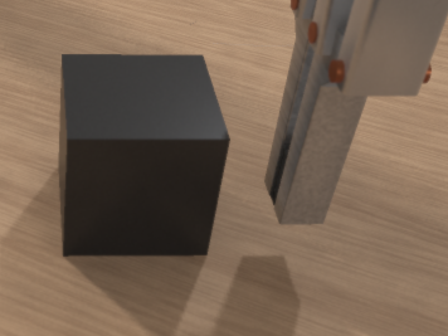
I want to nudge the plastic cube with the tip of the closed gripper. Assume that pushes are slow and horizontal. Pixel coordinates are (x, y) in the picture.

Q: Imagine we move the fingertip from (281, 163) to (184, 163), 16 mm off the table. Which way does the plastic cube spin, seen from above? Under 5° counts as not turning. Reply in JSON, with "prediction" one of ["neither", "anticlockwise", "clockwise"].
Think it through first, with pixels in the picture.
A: In the picture, it goes mostly left.
The center of mass is at (133, 154). Projected to the push's height, it's at (132, 163).
The push's line passes through the center of mass.
Pushing left, through the center of mass, slides it with almost no turn.
Answer: {"prediction": "neither"}
